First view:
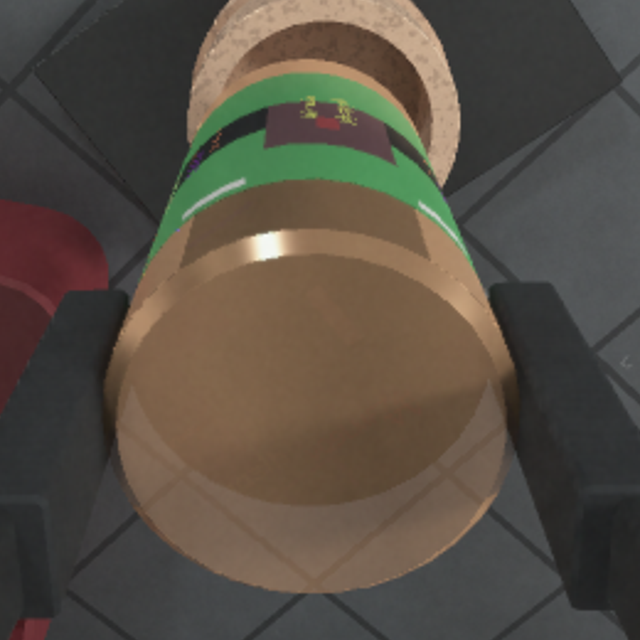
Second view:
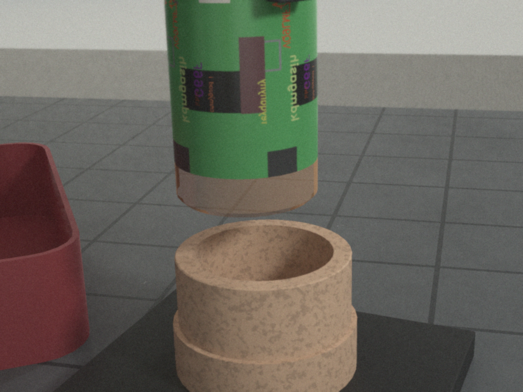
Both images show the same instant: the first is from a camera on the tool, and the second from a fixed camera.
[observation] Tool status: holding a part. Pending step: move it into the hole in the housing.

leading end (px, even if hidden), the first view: (305, 171)
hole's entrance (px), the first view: (323, 128)
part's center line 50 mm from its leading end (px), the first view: (308, 280)
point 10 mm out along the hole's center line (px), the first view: (325, 142)
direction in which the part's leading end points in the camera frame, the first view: [0.00, -0.28, 0.96]
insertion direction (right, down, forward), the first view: [0.00, -0.28, 0.96]
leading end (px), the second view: (247, 194)
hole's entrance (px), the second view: (263, 250)
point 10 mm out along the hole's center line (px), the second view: (262, 223)
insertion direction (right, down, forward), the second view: [0.03, 0.94, 0.33]
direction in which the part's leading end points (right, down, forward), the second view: [0.03, 0.94, 0.33]
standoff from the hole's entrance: 20 mm
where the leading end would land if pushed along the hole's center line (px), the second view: (249, 248)
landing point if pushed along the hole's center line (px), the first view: (305, 142)
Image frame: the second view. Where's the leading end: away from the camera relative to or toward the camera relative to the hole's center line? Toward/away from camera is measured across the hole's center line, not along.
away
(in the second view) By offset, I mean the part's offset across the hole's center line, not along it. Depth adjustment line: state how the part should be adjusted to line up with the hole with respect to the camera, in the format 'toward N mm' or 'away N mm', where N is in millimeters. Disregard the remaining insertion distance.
toward 2 mm
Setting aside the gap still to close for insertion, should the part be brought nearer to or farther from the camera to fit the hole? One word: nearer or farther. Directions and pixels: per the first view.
nearer
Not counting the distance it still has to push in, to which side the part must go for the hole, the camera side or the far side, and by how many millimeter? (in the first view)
To the camera side, 3 mm.
